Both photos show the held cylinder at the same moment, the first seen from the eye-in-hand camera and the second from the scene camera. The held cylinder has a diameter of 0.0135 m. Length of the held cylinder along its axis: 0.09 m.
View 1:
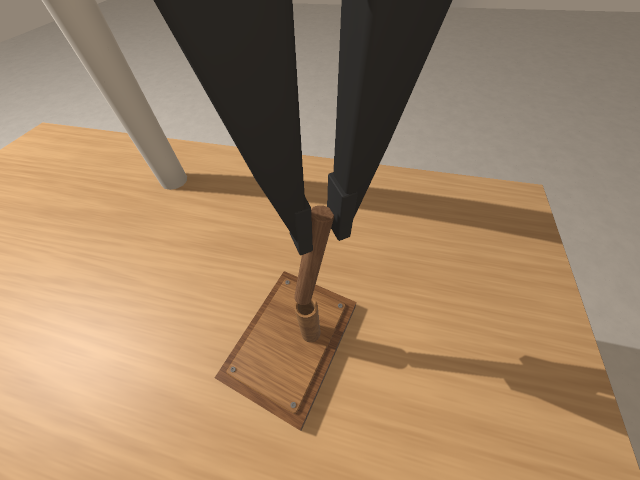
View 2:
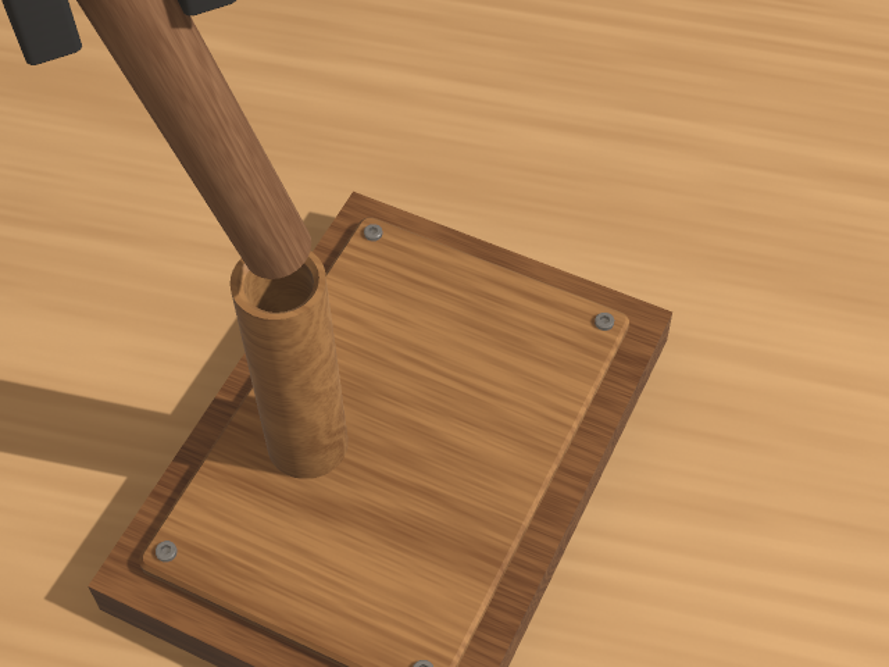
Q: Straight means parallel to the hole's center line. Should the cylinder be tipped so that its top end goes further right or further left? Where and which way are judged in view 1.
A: left
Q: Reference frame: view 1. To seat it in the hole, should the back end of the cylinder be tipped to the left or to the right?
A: left
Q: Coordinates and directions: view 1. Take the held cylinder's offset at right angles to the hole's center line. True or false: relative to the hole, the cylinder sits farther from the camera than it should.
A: True
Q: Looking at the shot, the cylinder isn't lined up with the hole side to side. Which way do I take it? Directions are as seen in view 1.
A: Right
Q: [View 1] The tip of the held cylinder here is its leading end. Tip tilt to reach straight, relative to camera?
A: 3° away from the camera.
